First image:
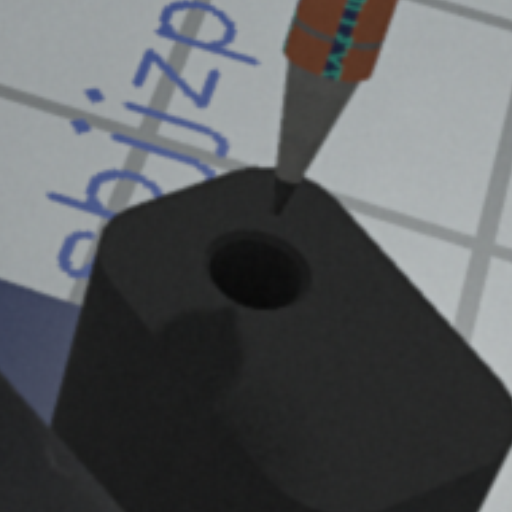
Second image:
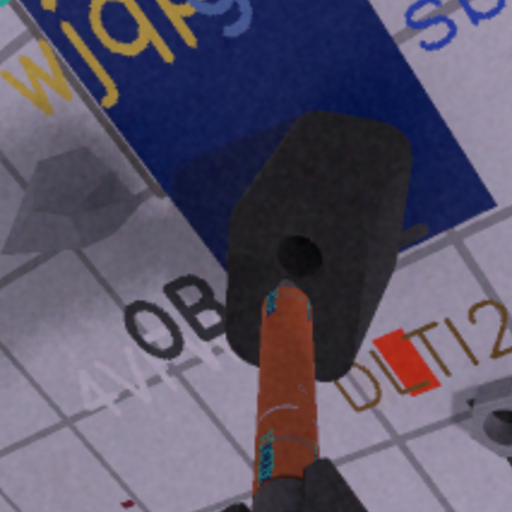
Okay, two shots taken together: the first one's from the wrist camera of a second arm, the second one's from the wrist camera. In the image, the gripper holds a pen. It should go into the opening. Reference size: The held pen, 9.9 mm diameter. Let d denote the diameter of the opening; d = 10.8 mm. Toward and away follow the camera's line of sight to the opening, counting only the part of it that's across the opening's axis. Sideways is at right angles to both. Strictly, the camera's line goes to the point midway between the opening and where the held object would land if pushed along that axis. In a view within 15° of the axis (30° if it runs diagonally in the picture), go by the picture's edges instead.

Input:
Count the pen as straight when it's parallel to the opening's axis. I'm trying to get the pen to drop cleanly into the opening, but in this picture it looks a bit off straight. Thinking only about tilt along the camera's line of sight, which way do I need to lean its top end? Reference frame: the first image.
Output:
Toward the camera
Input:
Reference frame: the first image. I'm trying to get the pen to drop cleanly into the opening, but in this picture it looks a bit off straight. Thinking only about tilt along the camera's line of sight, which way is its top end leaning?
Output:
Away from the camera
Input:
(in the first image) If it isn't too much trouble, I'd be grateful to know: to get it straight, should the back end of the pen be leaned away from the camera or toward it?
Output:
Toward
